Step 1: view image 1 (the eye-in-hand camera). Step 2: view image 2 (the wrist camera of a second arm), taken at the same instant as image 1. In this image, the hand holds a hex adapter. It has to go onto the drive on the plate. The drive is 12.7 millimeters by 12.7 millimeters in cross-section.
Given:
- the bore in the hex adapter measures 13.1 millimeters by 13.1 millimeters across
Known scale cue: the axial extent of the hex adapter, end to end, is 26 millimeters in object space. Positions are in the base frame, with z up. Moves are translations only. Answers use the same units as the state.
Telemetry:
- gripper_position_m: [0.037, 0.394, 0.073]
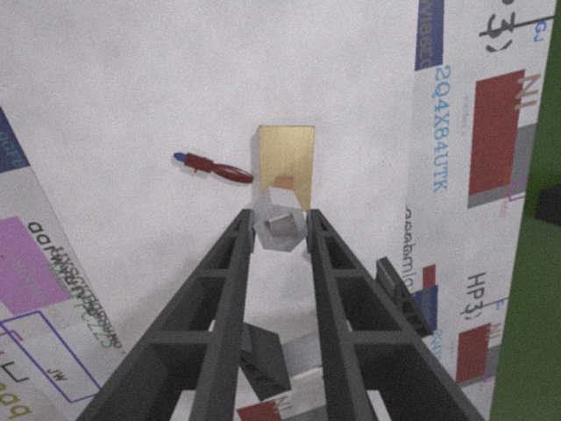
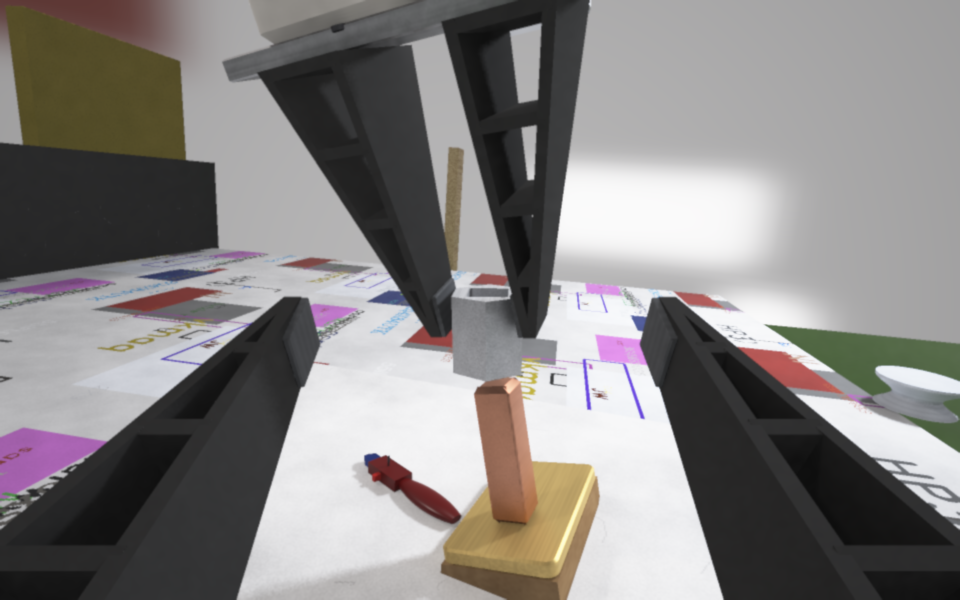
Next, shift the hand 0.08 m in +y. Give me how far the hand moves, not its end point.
[0.000, 0.080, 0.000]
